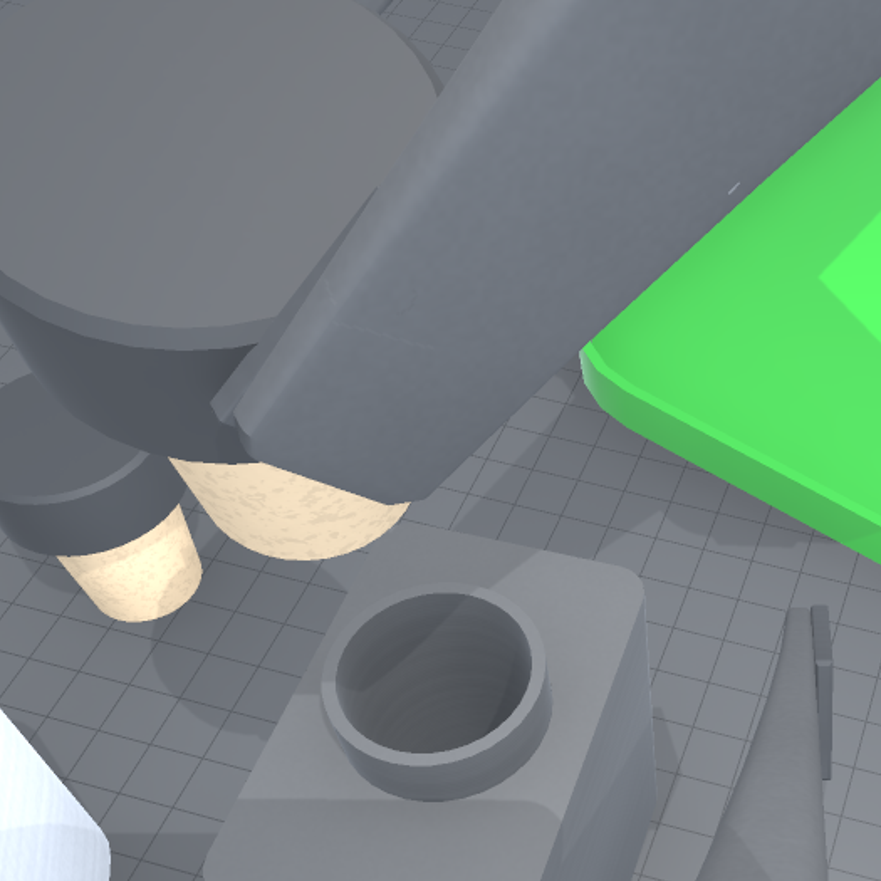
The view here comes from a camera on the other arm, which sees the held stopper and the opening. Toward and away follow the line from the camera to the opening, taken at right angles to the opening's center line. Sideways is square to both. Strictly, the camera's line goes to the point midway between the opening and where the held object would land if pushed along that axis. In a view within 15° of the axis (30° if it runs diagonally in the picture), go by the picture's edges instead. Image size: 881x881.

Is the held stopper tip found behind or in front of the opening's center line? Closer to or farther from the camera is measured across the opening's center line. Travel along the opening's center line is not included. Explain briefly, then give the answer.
Bottom at (310, 464), opening at (434, 669)
Gap along the axis ≈ 46.1 mm
Pushed straight in, it lands at (399, 709)
Its miss has a component of 27.0 px toward the viewer
Scale that way ≈ 6.38 px/mm
Offset = 27.0 / 6.38 = 4.2 mm
Answer: In front

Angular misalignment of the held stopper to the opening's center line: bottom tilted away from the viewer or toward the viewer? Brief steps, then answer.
If it were straight, the held stopper would be seen about 45° from end-on
It's seen about 32° from end-on
Its rear end leans 45 - 32 = 13° toward the viewer, so its bottom points away from the viewer
Answer: Away

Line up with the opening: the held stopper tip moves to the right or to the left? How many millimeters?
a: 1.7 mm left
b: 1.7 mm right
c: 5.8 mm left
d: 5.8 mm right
d
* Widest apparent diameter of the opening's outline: 199 px
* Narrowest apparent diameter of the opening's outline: 156 px
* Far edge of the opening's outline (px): (410, 598)
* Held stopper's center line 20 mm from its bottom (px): (270, 344)
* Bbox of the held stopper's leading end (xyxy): [195, 374, 420, 560]
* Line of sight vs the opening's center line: 35°
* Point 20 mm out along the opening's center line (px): (406, 576)
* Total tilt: 13°
